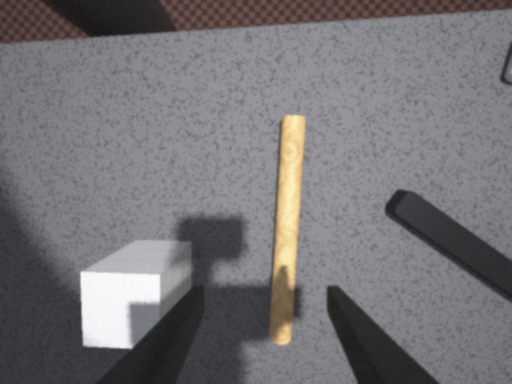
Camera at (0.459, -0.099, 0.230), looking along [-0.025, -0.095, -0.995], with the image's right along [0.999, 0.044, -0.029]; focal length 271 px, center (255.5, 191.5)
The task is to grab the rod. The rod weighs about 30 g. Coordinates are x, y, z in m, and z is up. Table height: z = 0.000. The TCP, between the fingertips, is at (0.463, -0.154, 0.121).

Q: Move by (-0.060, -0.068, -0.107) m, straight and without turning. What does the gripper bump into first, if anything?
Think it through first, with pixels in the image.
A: Path of the gripper's tip: (265, 298) to (189, 310)
Height above the table: 0.121 m to 0.014 m
After 0.073 m, a finger hits the block at (159, 304).
Answer: The block

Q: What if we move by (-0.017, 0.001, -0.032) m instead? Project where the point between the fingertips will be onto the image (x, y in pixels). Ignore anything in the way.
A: (234, 264)

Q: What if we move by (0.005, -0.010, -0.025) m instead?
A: (273, 294)

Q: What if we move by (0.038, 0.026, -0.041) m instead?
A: (335, 221)

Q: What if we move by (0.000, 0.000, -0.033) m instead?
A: (265, 268)

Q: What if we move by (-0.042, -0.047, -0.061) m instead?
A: (198, 318)

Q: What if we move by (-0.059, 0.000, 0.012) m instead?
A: (110, 304)

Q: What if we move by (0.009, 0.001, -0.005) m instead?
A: (286, 290)

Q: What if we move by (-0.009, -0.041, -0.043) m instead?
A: (246, 328)
